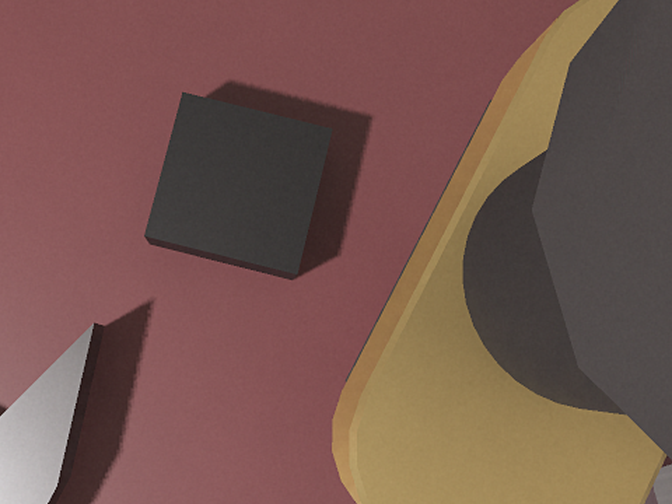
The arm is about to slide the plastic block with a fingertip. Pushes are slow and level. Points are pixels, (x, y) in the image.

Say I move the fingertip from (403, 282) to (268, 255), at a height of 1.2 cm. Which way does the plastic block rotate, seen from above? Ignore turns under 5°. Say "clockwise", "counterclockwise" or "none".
clockwise
